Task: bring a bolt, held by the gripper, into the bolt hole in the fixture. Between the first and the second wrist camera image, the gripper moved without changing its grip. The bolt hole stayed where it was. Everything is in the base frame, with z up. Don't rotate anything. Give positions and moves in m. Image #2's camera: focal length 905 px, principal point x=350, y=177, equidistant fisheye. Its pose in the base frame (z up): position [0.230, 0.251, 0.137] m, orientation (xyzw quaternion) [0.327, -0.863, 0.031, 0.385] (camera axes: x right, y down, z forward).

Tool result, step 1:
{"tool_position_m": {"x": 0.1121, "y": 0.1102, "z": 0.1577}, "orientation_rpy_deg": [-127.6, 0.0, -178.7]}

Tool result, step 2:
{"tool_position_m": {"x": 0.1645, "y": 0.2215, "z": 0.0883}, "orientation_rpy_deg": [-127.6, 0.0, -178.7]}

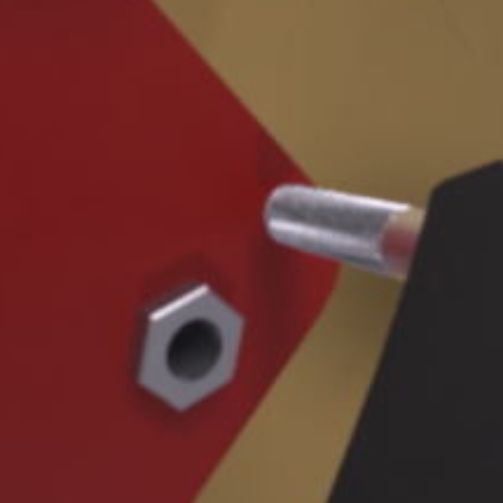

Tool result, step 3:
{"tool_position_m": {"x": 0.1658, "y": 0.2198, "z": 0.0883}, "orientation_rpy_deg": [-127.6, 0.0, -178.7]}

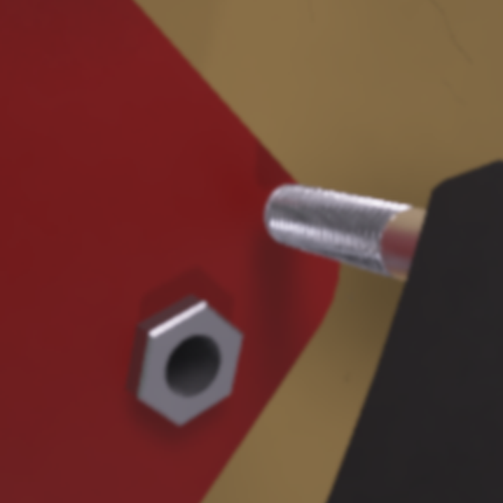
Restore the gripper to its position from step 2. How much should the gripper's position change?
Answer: {"x": -0.0013, "y": 0.0017, "z": 0.0000}

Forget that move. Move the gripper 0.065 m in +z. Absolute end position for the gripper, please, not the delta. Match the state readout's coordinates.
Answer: {"x": 0.1658, "y": 0.2198, "z": 0.1533}
